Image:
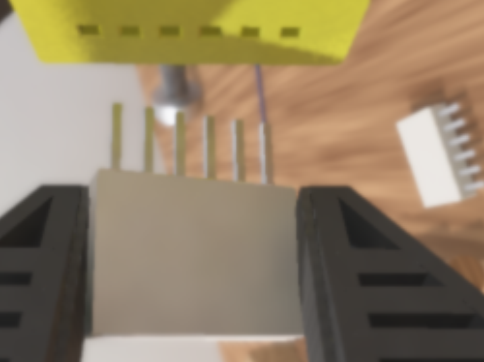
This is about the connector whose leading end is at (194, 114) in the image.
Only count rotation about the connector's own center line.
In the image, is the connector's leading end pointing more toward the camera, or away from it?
Away

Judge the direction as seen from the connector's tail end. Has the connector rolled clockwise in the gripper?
Yes
